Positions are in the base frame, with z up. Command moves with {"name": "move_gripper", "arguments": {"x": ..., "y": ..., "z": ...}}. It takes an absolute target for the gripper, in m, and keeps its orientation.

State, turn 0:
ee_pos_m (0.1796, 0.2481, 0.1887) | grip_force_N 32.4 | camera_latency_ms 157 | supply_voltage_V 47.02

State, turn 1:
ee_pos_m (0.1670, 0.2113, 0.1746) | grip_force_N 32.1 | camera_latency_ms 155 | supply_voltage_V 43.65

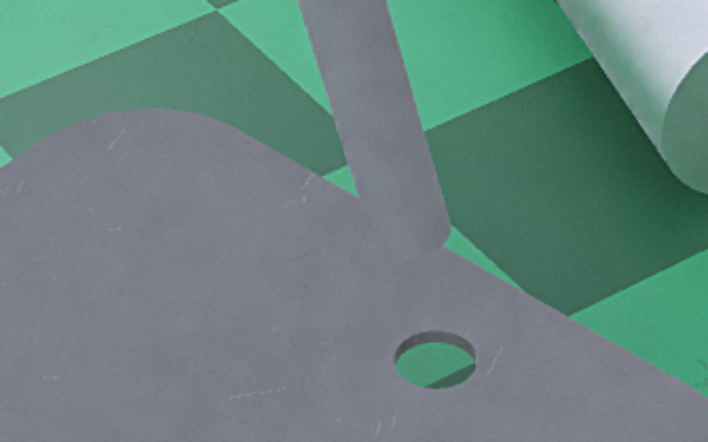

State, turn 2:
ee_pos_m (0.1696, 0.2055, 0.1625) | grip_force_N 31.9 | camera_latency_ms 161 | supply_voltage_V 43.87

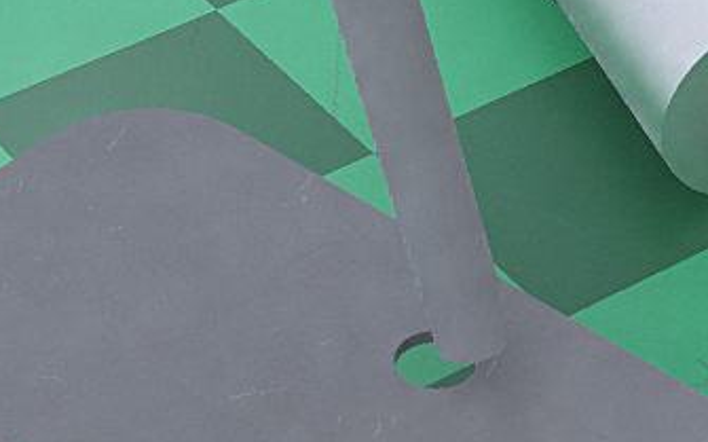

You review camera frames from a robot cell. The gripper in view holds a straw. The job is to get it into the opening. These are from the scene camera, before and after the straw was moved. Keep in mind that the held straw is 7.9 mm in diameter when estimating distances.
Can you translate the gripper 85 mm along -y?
{"name": "move_gripper", "arguments": {"x": 0.1696, "y": 0.1205, "z": 0.1625}}
